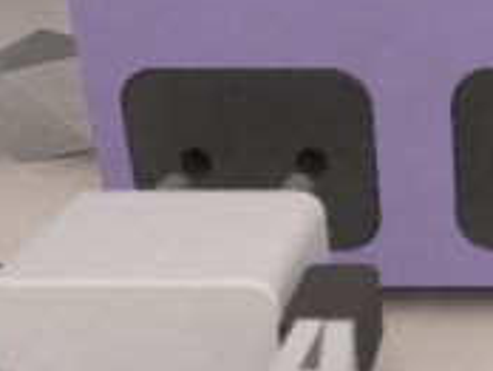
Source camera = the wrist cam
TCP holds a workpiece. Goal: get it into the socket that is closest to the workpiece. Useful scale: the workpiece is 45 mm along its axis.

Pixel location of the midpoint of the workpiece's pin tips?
(239, 185)
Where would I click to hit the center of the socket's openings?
(253, 163)
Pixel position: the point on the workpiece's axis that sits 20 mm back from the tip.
(198, 241)
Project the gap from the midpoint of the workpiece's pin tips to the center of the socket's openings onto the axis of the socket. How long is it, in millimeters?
10 mm
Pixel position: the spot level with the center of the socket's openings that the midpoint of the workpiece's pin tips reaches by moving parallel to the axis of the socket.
(255, 162)
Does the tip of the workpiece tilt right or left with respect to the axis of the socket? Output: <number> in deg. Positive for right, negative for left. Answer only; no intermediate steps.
0
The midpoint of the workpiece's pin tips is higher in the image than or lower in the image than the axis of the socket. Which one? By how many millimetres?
0 mm
